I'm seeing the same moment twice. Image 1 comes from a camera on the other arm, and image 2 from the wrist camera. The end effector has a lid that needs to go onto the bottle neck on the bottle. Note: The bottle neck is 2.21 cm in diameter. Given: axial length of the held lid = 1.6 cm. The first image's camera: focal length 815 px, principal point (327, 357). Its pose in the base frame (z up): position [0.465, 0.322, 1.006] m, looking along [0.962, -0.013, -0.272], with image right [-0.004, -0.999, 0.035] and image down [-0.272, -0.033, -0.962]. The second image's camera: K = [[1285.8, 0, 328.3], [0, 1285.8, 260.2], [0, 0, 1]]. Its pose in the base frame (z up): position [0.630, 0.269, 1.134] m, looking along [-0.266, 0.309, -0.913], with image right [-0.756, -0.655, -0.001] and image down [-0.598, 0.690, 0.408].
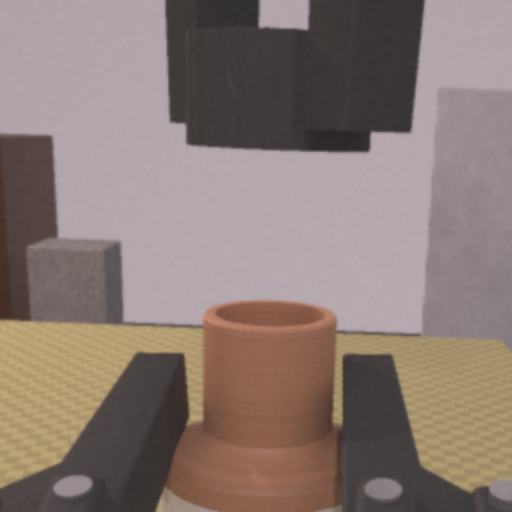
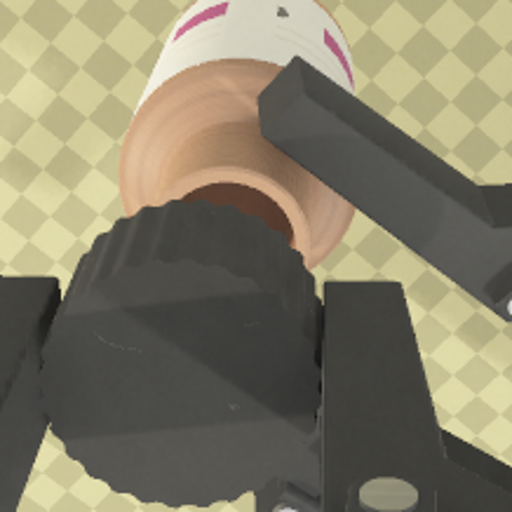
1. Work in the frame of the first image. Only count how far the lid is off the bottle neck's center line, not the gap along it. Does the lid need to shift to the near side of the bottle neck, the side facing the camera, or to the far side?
near
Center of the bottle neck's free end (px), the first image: (270, 313)
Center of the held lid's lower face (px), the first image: (278, 147)
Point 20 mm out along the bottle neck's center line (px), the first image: (273, 190)
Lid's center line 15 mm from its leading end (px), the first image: (280, 47)
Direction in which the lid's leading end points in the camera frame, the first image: [-0.04, 0.96, 0.27]
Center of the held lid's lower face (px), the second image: (195, 318)
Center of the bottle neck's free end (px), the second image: (228, 245)
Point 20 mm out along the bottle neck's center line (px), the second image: (216, 311)
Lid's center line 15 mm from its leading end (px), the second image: (181, 382)
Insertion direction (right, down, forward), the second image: [0.00, -0.41, 0.91]
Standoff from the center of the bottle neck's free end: 26.4 mm
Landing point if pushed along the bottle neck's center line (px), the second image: (213, 229)
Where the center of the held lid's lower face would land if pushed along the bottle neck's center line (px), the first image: (274, 309)
